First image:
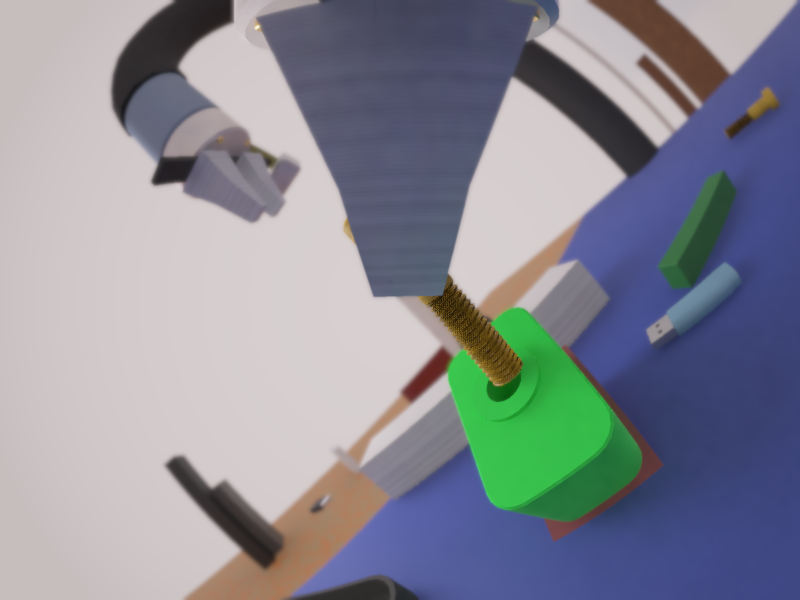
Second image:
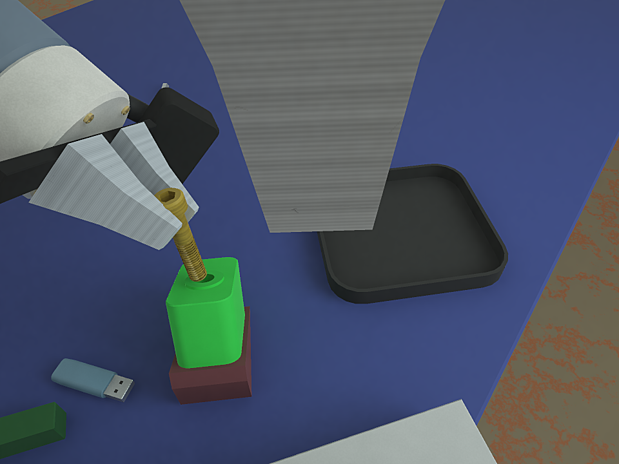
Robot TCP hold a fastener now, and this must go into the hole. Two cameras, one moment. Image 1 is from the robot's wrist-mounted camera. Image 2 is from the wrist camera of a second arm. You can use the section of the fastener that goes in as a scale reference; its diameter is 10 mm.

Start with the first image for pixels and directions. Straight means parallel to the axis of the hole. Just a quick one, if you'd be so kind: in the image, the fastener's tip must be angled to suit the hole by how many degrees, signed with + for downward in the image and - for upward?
-10°

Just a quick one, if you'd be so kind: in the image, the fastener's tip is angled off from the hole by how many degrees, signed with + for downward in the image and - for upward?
+10°

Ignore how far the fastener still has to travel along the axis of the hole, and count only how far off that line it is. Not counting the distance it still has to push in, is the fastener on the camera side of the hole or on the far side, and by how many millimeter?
On the camera side, 1.3 mm.

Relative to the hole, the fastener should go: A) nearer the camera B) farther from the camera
B

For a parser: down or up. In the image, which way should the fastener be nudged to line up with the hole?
down

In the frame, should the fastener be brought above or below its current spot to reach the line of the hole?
Below

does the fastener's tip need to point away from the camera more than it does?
yes

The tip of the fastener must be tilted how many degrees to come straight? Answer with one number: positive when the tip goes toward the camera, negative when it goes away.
-21°
